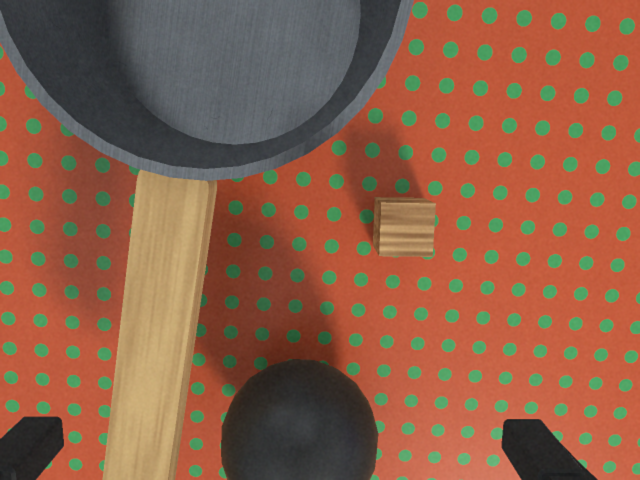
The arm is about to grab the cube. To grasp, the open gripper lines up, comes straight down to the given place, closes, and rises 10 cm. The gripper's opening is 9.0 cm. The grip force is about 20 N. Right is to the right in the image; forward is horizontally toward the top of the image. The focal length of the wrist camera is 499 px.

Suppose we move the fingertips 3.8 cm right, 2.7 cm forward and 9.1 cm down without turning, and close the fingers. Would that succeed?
No.

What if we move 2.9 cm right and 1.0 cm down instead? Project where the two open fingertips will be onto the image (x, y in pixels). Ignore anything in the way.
(217, 404) and (612, 406)

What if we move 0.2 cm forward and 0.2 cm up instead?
(57, 431) and (506, 433)

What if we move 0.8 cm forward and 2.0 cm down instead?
(101, 353) and (473, 356)

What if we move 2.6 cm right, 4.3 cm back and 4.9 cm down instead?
(235, 466) and (517, 467)

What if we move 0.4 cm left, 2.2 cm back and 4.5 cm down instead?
(131, 414) and (430, 416)
